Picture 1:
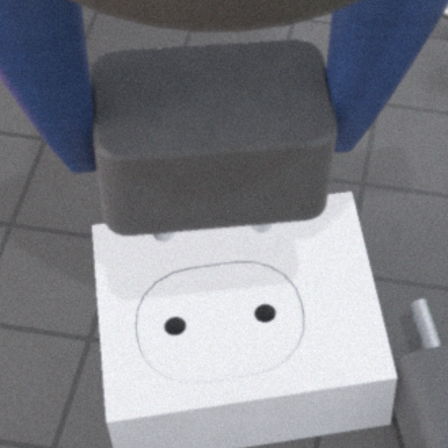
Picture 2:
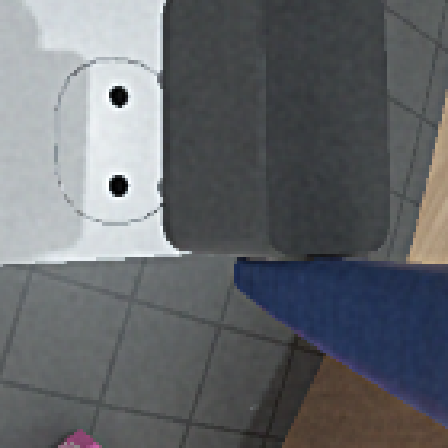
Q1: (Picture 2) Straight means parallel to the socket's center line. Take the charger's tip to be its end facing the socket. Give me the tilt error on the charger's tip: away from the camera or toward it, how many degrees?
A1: Toward the camera, 3°
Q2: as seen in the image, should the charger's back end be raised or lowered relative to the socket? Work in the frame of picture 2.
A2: it should be lowered.
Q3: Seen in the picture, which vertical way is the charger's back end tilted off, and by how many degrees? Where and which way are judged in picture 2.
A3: Up, 2°
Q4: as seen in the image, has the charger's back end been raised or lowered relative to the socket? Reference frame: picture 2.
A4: it's been raised.
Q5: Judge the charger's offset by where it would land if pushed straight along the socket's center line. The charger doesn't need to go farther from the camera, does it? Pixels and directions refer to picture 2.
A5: Yes, it does.
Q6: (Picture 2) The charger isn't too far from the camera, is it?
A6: No, it isn't.
